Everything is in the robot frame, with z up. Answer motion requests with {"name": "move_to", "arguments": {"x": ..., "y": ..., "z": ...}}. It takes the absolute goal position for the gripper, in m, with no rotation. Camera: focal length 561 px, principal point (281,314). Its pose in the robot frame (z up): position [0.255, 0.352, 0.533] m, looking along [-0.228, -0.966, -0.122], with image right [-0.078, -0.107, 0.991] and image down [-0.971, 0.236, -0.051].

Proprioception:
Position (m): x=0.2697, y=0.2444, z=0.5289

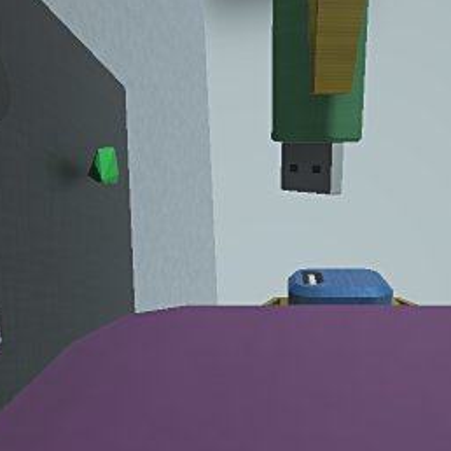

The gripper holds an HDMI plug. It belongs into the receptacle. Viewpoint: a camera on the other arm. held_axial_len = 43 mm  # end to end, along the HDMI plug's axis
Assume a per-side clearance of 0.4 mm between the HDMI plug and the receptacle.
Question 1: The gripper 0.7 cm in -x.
{"name": "move_to", "arguments": {"x": 0.2627, "y": 0.2444, "z": 0.5289}}
